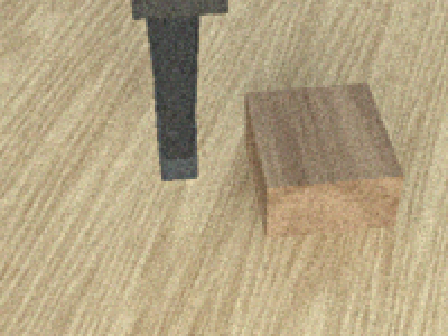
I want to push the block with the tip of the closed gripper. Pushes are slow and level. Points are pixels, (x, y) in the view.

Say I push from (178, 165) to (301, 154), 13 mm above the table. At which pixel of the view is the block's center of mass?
(318, 158)

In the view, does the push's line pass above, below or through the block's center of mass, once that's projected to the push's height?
Through it

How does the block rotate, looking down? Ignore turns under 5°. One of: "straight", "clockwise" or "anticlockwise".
straight
